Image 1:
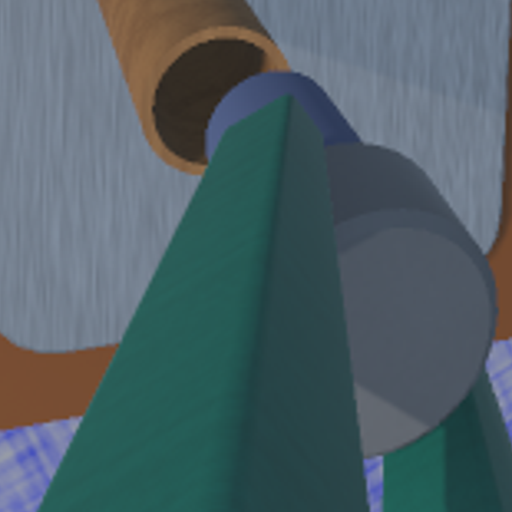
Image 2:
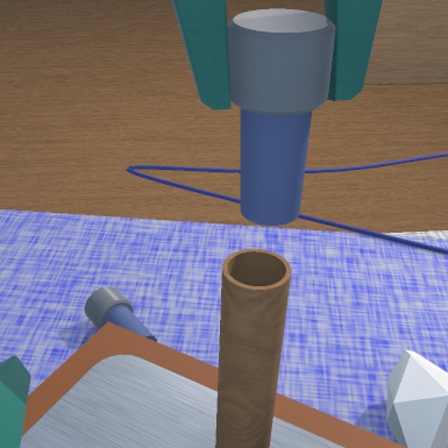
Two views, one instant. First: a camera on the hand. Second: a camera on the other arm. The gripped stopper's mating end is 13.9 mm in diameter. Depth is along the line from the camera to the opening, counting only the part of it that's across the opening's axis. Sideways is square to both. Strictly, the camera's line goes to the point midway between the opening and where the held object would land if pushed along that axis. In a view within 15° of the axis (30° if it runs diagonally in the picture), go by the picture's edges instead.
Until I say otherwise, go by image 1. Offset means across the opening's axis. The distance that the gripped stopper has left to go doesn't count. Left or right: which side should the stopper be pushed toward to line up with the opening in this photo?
left
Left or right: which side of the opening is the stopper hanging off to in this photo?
right
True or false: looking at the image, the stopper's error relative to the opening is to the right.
True
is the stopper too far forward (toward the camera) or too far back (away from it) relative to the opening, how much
too far forward, 1.6 mm
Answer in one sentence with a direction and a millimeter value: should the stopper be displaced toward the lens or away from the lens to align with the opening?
It should be displaced 1.6 mm away from the lens.
